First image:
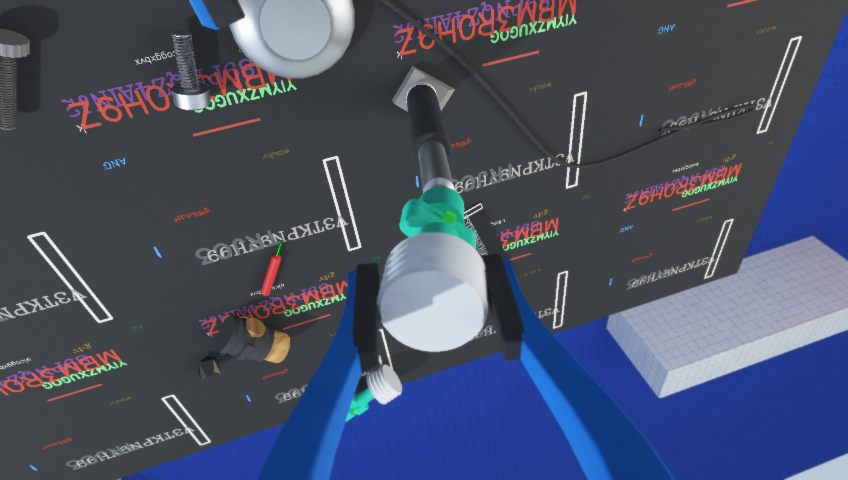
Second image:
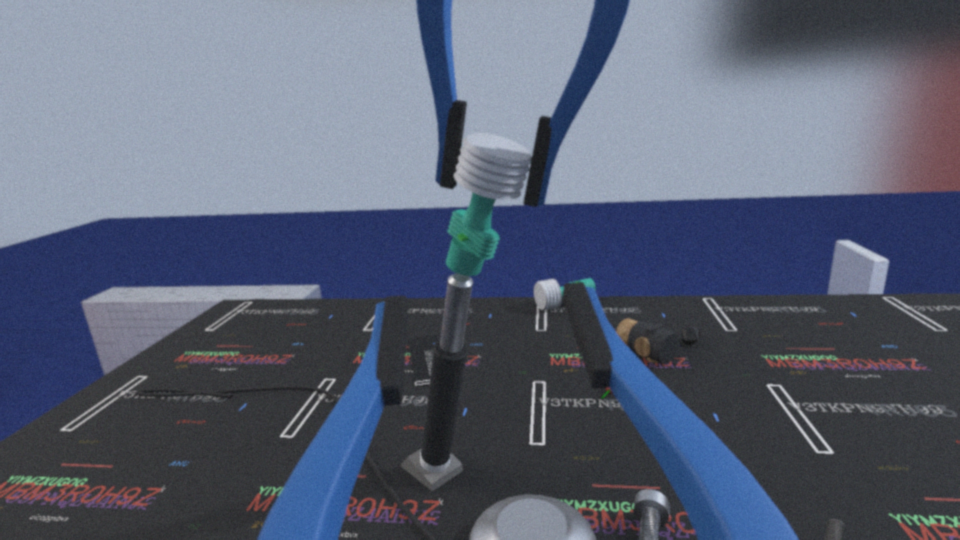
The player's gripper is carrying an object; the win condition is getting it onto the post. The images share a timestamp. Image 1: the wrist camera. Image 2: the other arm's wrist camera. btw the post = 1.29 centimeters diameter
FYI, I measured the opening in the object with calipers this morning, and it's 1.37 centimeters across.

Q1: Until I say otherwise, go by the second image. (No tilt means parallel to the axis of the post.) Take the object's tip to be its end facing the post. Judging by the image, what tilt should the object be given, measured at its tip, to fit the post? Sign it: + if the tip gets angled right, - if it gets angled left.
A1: 7.1°

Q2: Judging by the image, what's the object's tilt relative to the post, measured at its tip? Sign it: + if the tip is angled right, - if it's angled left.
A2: -7.1°
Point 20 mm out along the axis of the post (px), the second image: (465, 243)

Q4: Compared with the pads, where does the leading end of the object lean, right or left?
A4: Left

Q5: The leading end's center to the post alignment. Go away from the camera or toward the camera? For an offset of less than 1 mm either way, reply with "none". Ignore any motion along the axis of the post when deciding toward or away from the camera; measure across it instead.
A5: Toward
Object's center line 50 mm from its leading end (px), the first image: (434, 280)
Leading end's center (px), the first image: (441, 206)
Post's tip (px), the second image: (461, 277)
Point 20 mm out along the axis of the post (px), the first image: (443, 217)
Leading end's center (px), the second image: (463, 266)

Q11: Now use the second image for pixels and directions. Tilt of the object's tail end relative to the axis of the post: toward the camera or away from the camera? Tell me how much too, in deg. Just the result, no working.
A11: Toward, 0.8 deg

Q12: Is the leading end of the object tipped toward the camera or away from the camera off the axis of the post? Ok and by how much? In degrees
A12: Away, 0.8 deg
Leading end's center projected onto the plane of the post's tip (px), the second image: (462, 274)
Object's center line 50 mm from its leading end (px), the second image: (489, 178)
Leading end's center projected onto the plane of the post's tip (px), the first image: (439, 201)
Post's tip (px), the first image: (439, 194)
